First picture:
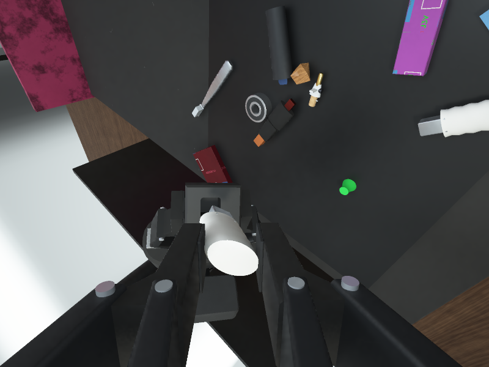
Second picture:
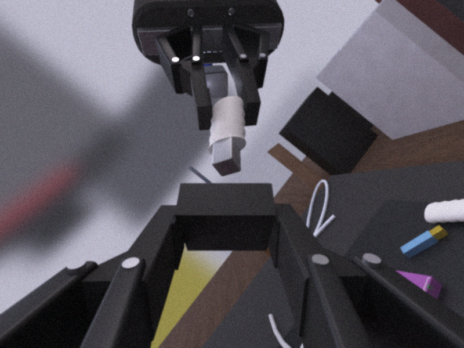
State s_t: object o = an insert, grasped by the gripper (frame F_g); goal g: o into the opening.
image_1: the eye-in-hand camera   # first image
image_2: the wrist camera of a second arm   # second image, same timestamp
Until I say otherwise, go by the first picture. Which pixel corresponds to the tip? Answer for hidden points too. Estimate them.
(217, 217)
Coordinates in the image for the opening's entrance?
(210, 207)
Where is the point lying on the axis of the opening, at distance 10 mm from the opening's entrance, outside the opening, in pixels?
(212, 210)
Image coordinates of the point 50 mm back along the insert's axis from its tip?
(230, 249)
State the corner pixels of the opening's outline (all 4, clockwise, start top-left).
(200, 197), (220, 197), (220, 217), (200, 217)
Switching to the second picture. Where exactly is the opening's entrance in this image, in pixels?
(222, 204)
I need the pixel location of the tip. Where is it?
(226, 168)
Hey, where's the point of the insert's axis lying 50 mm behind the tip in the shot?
(227, 113)
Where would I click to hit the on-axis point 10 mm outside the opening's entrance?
(222, 189)
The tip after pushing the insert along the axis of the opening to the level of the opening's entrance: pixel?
(225, 202)
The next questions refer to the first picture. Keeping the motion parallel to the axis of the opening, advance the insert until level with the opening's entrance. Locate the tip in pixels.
(213, 209)
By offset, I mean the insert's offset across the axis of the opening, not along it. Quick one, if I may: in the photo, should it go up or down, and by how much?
Up, 1.9 mm
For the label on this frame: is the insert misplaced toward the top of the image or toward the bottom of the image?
Bottom
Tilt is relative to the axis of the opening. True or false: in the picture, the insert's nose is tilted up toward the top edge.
True
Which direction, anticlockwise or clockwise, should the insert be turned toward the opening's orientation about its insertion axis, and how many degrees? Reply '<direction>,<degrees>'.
anticlockwise,25
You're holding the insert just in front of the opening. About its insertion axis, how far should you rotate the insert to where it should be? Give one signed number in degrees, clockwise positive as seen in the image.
-25°
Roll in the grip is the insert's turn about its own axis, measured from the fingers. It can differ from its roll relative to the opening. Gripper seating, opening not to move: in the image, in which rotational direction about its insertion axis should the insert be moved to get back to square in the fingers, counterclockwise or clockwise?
Counterclockwise
